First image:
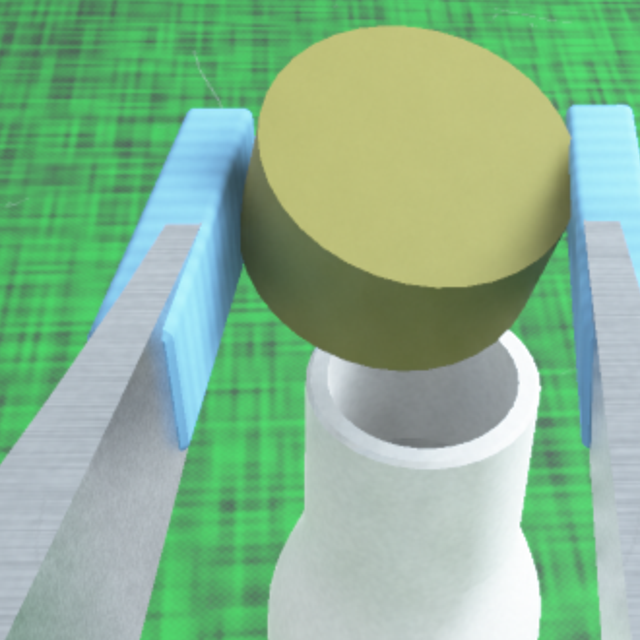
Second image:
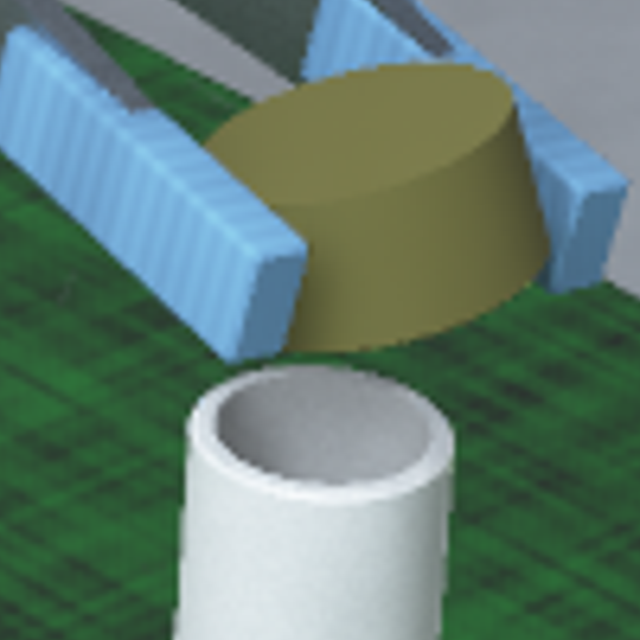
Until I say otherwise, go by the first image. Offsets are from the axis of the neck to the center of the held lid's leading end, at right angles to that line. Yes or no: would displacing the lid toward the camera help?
Yes

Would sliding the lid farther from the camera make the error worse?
Yes

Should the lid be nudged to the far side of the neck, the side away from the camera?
No

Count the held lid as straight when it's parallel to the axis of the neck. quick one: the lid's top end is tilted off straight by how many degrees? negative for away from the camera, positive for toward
+15°

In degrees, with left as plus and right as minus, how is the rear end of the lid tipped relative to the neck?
-10°

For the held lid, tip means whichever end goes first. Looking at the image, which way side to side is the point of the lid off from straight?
Left

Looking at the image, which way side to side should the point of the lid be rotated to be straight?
Right

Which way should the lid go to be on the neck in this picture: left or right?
right

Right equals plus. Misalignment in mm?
-4 mm
